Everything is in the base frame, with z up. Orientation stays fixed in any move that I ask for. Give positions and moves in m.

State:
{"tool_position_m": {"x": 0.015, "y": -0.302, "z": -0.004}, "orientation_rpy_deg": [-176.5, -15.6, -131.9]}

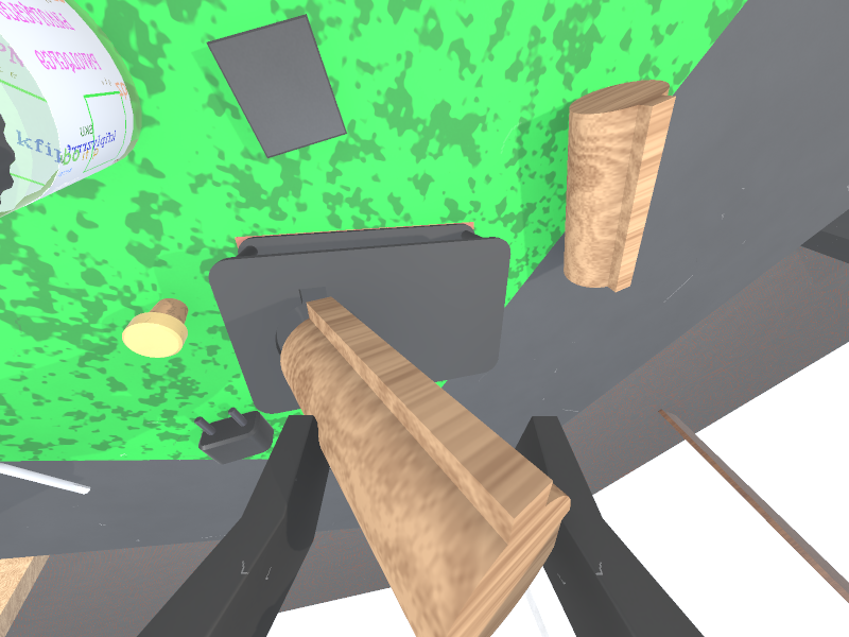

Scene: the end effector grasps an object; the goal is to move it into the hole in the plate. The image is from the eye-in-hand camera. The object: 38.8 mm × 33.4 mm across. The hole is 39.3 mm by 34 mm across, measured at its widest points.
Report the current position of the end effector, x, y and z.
{"x": 0.015, "y": -0.302, "z": -0.004}
